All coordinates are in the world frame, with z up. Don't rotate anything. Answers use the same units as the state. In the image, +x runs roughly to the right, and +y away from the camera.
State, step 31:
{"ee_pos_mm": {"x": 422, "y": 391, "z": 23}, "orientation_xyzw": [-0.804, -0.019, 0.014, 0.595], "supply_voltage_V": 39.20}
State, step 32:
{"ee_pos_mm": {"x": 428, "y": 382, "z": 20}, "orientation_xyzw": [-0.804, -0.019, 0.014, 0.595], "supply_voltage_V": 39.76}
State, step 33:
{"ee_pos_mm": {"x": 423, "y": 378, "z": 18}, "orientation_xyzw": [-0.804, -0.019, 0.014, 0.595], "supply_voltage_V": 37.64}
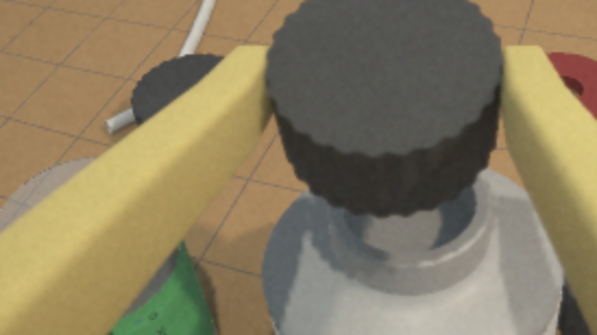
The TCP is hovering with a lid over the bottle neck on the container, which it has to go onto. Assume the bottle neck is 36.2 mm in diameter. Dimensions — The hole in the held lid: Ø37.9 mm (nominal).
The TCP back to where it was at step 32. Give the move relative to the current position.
{"x": 5, "y": 4, "z": 2}

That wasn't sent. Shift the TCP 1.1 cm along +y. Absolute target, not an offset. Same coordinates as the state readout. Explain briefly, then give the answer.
Now at {"x": 423, "y": 378, "z": 18}
Move by {"x": 0, "y": 11, "z": 0}
x: 423 + 0 = 423
y: 378 + 11 = 389
z: 18 + 0 = 18
=> {"x": 423, "y": 389, "z": 18}

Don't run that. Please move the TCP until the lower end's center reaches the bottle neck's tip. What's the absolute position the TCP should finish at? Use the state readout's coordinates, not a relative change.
{"x": 425, "y": 382, "z": -8}
